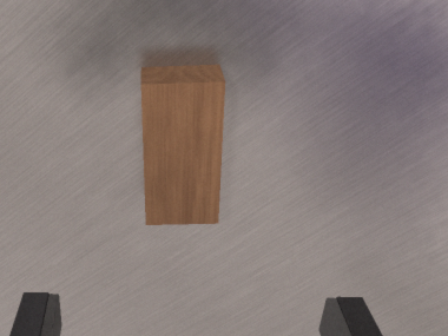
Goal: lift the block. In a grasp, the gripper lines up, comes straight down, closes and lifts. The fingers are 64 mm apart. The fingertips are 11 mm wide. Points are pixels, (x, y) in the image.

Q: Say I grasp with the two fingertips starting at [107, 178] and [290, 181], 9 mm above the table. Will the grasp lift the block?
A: Yes
